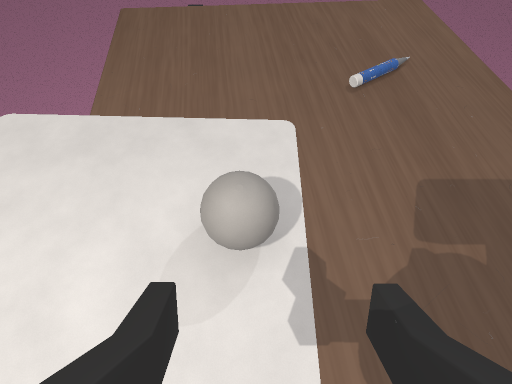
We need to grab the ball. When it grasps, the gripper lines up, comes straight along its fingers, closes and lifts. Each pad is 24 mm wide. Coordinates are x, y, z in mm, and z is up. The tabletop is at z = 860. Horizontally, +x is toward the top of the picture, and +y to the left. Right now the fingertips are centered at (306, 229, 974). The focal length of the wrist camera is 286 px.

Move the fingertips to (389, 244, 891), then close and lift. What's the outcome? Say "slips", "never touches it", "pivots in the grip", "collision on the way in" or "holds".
holds

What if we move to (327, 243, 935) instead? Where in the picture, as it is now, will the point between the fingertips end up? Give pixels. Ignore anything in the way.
(241, 284)

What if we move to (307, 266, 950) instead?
(190, 318)

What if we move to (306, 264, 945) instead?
(196, 322)
